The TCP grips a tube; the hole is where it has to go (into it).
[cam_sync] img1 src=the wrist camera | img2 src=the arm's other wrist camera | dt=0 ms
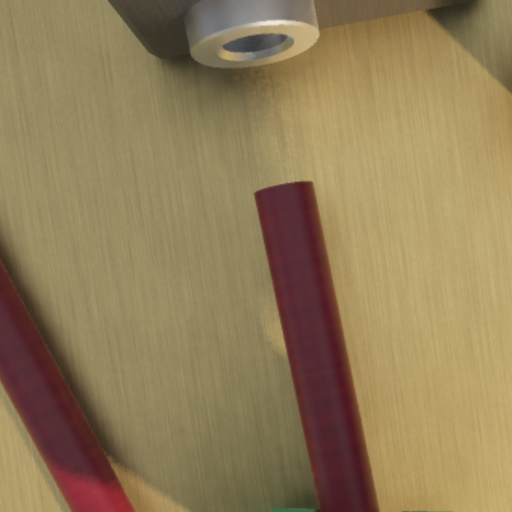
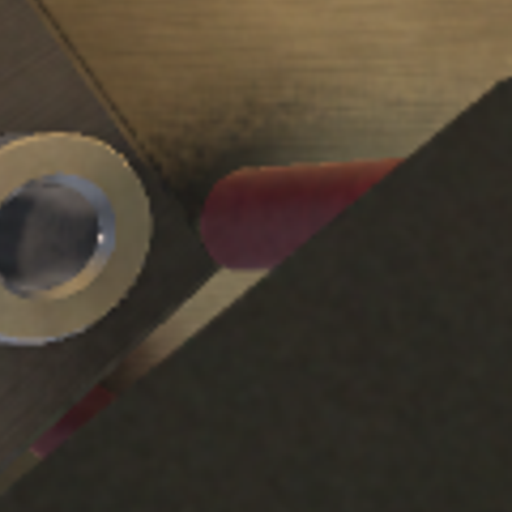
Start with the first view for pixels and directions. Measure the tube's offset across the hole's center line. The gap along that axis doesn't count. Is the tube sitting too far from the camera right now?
Yes
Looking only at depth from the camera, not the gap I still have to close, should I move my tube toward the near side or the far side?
Toward the near side.
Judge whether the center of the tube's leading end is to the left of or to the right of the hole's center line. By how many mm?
0.2 mm right
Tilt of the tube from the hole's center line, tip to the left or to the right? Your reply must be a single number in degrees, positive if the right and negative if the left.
-1
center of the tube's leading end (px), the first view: [283, 188]
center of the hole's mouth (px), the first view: [255, 47]
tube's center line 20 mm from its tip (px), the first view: [309, 315]
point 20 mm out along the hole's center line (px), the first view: [280, 178]
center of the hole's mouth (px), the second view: [53, 236]
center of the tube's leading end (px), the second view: [248, 219]
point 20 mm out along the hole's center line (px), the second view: [226, 231]
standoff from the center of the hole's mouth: 21.2 mm
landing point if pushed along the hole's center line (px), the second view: [65, 225]
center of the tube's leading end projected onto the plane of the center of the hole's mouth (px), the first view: [257, 50]
